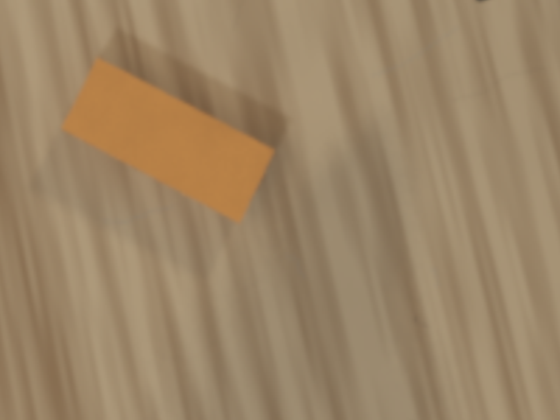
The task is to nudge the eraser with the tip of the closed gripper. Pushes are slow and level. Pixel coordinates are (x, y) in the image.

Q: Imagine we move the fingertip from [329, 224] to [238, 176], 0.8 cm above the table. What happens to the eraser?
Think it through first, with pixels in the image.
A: In the image, it goes mostly left.
The center of mass is at [166, 139].
The push's line passes through the center of mass.
Pushing left, through the center of mass, slides it with almost no turn.
Answer: It slides along with almost no turn.
